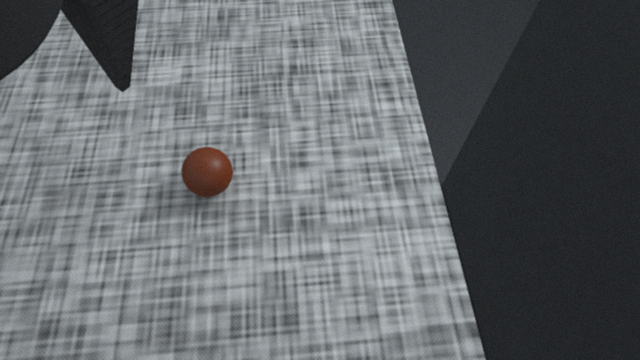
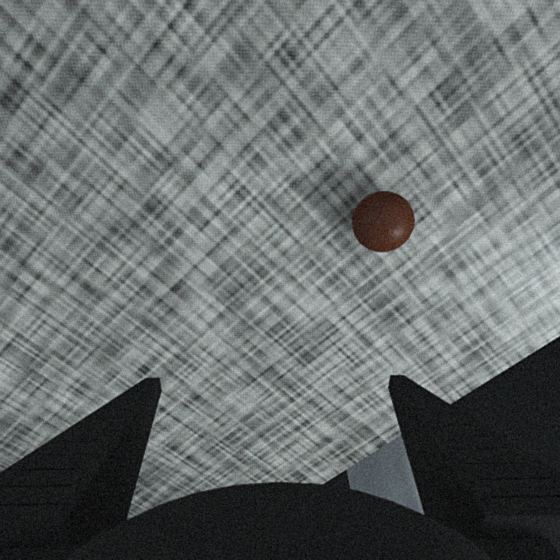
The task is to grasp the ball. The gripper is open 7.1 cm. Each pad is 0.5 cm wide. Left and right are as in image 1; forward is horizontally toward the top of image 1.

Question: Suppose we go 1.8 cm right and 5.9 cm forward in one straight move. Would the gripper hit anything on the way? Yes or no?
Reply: No
